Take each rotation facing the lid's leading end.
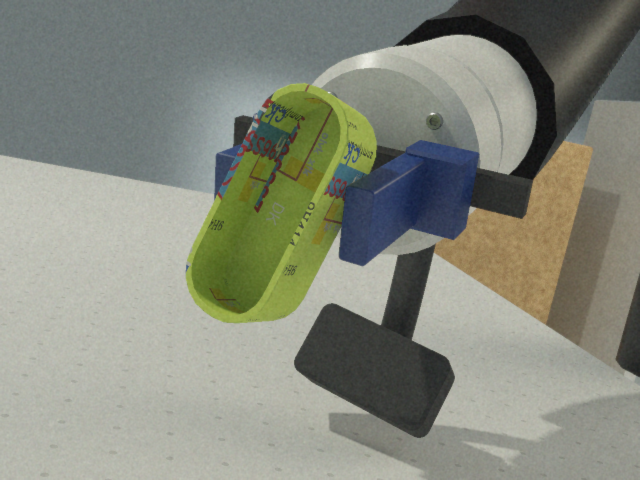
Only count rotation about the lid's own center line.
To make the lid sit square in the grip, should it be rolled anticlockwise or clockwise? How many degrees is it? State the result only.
13 deg anticlockwise

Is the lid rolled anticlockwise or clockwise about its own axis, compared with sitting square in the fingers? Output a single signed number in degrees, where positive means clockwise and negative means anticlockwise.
13
